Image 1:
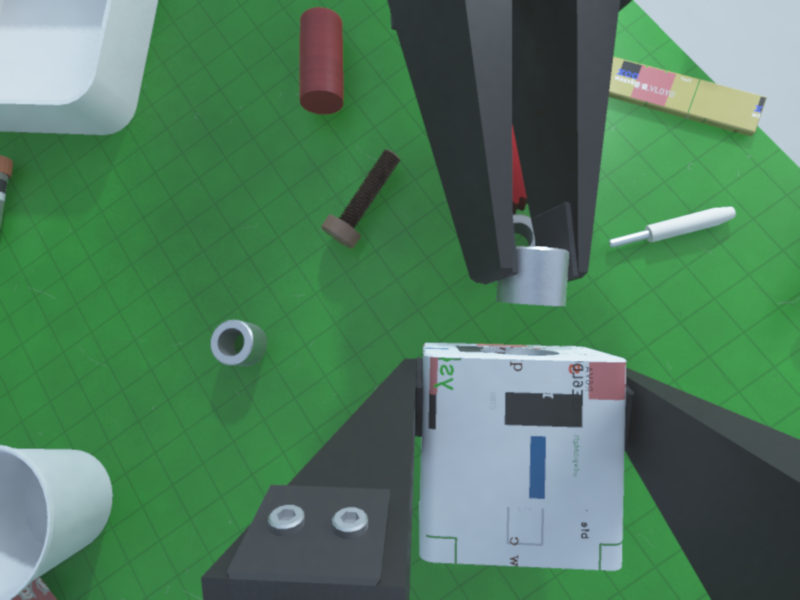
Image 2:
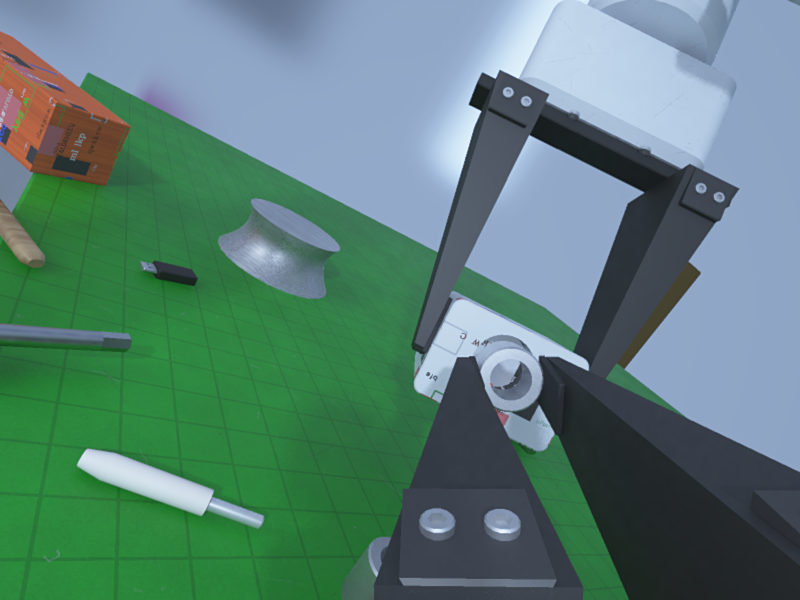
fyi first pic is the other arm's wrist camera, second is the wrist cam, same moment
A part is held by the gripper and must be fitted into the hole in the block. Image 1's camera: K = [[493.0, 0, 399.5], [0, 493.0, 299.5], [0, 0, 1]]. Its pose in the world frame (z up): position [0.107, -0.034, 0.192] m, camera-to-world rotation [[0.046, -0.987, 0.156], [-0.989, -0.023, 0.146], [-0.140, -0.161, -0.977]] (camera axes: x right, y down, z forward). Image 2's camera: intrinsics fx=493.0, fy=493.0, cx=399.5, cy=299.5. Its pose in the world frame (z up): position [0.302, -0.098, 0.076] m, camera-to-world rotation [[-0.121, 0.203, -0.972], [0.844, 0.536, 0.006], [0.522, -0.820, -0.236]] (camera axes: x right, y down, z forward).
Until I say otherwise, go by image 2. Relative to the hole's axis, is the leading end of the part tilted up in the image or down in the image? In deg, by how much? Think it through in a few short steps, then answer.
Leading end at (502, 370)
10 mm back along its center line: (507, 375)
If it were straight, that would be at (508, 377)
The difference has a component of 1.3 px up in the image
At about 2.93 px/mm, that's 1.3 / 2.93 = 0.4 mm
Its rear end leans asin(0.4 / 10) = 2° that way, so its leading end points down in the image
So: 2° down
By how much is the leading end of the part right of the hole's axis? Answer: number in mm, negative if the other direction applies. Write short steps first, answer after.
Leading end at (502, 370), hole at (502, 366)
Gap along the axis ≈ 15.3 mm
Pushed straight in, it lands at (496, 362)
Its miss has a component of 6.5 px left
Scale that way ≈ 2.6 px/mm
Offset = 6.5 / 2.6 = 2.5 mm
So: -2.5
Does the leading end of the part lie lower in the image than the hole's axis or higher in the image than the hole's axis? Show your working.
Leading end at (502, 370), hole at (502, 366)
Gap along the axis ≈ 15.3 mm
Pushed straight in, it lands at (496, 362)
Its miss has a component of 3.7 px up in the image
Scale that way ≈ 2.55 px/mm
Offset = 3.7 / 2.55 = 1.5 mm
So: higher
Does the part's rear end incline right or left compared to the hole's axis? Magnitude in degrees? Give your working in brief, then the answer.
Leading end at (502, 370)
10 mm back along its center line: (507, 375)
If it were straight, that would be at (508, 377)
The difference has a component of 0.6 px left
At about 2.99 px/mm, that's 0.6 / 2.99 = 0.2 mm
Its rear end leans asin(0.2 / 10) = 1° that way, so its leading end points right
So: 1° left
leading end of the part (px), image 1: (530, 303)
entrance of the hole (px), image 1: (519, 351)
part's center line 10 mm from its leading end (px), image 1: (532, 272)
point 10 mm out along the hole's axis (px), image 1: (520, 320)
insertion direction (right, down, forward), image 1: [-0.02, 1.00, 0.00]
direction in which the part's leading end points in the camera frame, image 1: [-0.06, 1.00, 0.03]
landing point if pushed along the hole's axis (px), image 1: (528, 351)
